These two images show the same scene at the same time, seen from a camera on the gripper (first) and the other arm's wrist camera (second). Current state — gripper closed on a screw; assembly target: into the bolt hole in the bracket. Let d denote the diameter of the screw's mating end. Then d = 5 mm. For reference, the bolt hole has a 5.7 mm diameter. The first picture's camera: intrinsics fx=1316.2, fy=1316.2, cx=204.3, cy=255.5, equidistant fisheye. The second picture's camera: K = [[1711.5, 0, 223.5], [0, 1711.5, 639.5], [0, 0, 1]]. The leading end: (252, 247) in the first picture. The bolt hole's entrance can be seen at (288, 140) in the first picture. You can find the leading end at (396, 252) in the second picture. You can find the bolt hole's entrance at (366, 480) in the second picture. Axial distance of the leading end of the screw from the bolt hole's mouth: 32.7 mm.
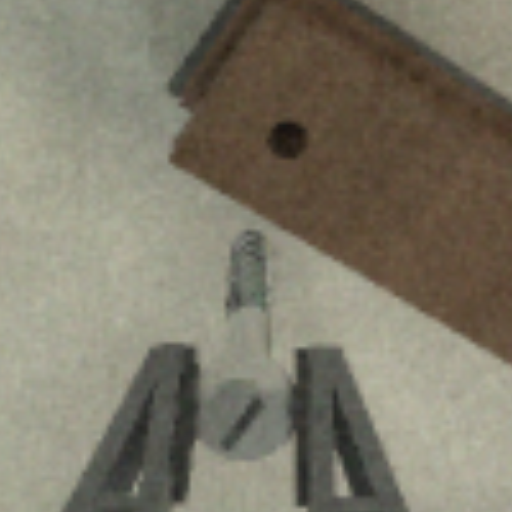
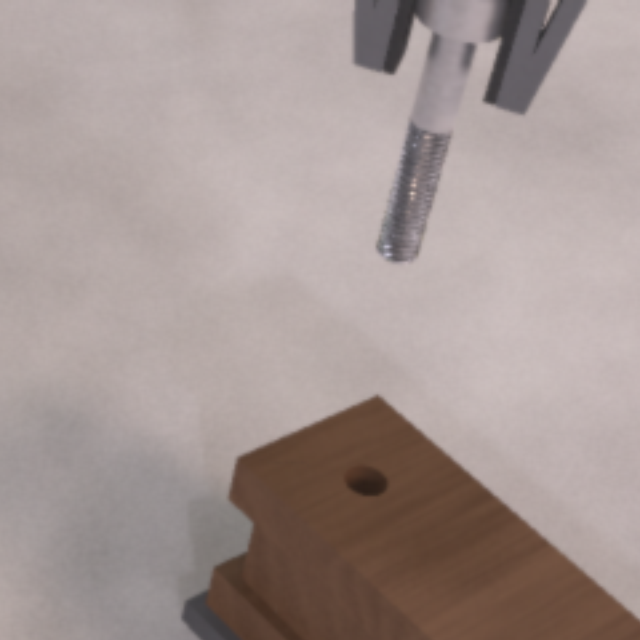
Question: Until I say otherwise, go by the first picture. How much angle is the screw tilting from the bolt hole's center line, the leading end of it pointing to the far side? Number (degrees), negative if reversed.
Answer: 0

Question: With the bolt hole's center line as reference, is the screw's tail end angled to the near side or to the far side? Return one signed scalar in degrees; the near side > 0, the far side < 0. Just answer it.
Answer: 0

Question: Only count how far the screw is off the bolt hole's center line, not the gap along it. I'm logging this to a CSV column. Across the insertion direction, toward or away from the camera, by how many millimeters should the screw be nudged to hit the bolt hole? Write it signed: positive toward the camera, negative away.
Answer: -1

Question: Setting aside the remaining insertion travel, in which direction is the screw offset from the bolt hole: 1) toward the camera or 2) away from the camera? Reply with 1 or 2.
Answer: 1
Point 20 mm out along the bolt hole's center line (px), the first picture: (288, 207)
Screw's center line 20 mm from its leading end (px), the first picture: (247, 343)
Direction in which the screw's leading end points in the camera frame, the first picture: [0.06, -0.49, 0.87]
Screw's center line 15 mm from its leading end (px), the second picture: (428, 136)
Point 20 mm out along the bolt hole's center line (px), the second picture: (402, 357)
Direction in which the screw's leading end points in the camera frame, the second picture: [-0.15, 0.66, 0.73]
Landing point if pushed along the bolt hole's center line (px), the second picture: (338, 464)
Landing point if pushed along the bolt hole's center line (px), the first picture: (258, 131)
